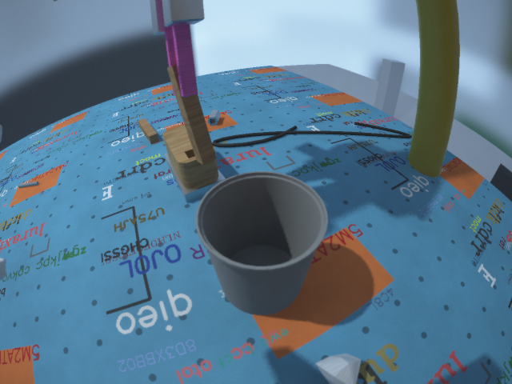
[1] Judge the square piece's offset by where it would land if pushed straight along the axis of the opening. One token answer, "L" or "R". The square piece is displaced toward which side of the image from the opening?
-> R

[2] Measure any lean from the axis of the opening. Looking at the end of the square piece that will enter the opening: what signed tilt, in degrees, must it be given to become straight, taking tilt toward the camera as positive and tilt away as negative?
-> -9.2°

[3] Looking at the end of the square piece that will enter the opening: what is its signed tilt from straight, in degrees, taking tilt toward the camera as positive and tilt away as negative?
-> 9.2°

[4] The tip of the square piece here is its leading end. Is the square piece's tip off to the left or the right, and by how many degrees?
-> The right, 7.5°

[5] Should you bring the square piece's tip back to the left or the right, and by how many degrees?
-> The left, 7.5°

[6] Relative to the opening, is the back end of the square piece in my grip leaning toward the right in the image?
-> No

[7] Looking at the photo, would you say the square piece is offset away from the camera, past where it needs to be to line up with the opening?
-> No

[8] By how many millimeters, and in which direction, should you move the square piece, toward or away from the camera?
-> 18.0 mm away from the camera

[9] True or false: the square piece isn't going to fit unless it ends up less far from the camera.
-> False
